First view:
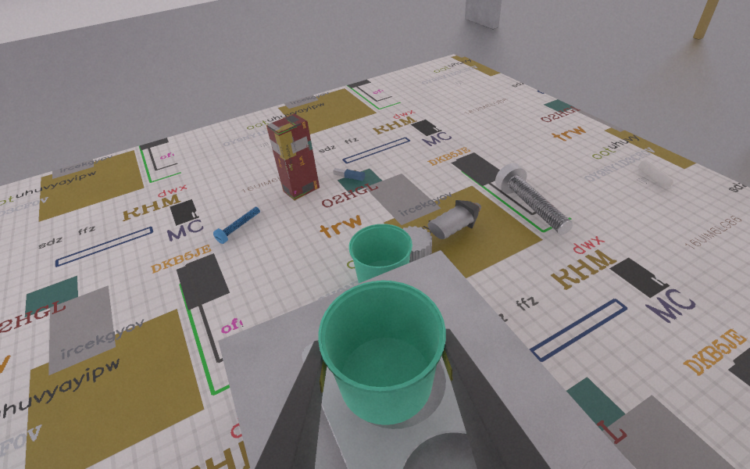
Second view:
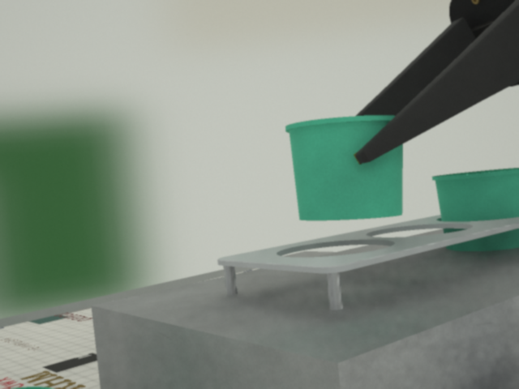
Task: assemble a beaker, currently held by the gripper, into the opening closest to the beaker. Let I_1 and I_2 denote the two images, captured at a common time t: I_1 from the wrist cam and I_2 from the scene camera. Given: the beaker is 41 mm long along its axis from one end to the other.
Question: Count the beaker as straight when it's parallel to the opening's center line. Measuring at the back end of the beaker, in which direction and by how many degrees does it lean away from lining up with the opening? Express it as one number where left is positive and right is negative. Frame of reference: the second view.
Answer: -3°

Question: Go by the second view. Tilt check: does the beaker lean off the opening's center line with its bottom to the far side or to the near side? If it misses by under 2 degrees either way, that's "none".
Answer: none

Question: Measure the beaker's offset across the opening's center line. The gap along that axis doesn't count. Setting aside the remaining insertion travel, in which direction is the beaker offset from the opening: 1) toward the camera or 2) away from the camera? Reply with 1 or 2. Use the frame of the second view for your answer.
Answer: 1

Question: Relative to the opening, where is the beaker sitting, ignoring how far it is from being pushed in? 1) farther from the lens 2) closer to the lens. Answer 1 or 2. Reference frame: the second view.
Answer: 2
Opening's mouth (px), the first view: [394, 378]
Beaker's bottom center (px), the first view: [385, 377]
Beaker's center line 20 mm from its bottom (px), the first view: [383, 356]
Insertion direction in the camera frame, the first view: [0.07, 0.74, 0.67]
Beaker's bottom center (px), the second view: [350, 217]
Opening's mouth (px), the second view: [334, 247]
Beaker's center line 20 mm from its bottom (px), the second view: [347, 171]
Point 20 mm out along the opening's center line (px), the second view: [330, 202]
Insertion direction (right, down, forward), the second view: [0.10, 0.99, 0.03]
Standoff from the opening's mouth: 13.0 mm
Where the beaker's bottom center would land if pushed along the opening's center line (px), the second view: [353, 246]
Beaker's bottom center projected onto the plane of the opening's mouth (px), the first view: [387, 391]

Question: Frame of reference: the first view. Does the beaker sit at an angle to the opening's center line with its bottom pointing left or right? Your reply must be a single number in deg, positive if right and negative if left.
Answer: 0

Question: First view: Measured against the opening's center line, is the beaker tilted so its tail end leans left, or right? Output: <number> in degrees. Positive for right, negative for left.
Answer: 0
